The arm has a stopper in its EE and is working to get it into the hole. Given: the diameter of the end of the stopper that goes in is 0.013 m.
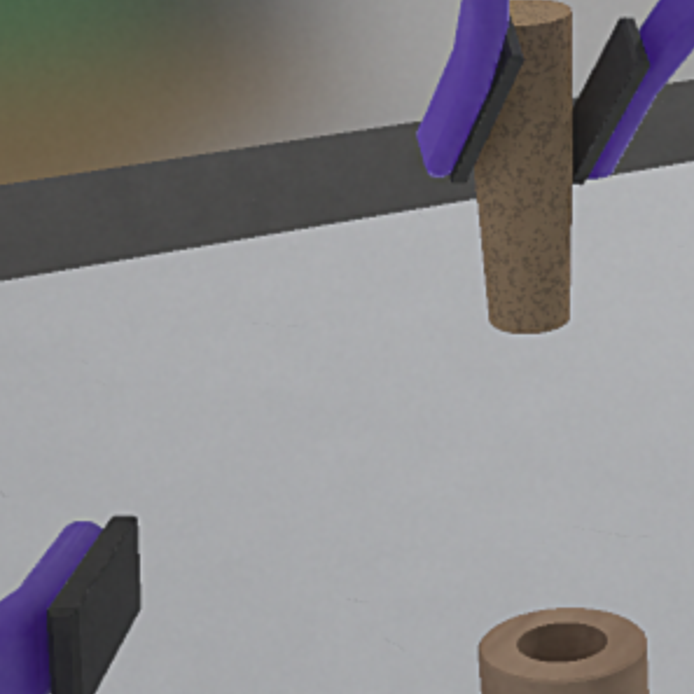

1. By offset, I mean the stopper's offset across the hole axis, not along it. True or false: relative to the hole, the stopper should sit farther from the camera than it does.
False

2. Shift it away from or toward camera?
Toward

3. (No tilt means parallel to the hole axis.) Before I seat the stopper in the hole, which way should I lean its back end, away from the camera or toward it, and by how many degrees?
Away from the camera, by 7 degrees.

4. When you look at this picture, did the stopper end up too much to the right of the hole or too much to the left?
left
